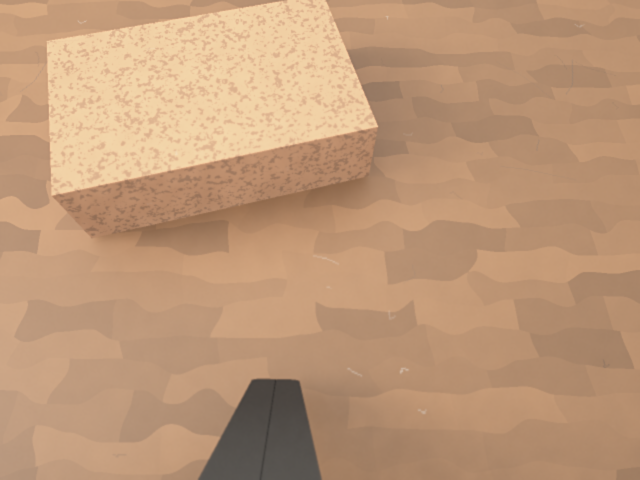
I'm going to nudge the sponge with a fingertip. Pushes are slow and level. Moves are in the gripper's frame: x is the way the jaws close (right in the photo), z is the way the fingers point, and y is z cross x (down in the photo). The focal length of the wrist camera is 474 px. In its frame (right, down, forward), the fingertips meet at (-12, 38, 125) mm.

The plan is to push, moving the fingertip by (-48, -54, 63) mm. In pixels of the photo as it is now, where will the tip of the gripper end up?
(151, 130)

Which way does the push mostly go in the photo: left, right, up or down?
up

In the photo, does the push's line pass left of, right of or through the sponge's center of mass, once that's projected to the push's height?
Left of it

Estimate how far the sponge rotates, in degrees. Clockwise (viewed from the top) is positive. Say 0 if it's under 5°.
29

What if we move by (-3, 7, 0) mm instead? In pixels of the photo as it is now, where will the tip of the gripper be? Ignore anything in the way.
(265, 405)

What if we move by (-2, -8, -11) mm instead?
(265, 387)
